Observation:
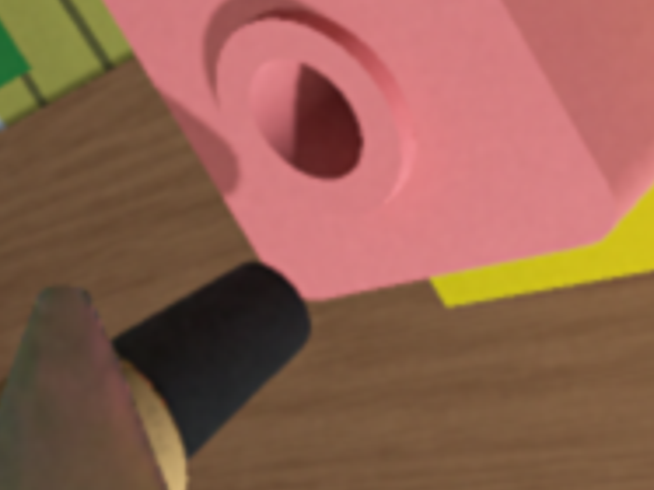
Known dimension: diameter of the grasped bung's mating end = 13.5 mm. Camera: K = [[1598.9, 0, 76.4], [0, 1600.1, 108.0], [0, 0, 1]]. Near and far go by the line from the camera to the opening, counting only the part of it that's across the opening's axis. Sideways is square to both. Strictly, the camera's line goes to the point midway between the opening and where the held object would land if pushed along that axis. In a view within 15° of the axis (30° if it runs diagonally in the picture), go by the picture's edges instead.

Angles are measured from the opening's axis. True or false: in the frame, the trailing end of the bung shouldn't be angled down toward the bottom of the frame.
False
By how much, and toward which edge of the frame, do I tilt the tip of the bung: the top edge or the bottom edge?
4° toward the top edge
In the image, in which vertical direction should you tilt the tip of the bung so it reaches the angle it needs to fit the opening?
Up
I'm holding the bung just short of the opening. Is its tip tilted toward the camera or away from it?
Away from the camera.
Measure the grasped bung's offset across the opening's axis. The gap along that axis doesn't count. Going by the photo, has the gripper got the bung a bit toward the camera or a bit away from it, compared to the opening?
A bit away from the camera, 13.3 mm.
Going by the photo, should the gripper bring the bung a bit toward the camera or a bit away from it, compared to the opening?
A bit toward the camera, 13.3 mm.
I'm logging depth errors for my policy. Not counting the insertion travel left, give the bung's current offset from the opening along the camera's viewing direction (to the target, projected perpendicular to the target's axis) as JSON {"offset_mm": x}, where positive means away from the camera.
{"offset_mm": 13.3}
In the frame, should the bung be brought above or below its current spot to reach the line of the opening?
Above
